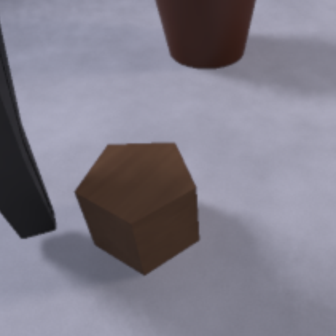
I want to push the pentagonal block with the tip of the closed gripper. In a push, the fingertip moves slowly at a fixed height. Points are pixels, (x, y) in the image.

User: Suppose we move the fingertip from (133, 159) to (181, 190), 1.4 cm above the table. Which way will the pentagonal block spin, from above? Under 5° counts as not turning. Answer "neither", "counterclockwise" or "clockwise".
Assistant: clockwise

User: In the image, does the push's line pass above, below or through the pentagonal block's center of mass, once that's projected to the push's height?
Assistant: Above it

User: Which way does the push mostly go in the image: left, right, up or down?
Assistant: right
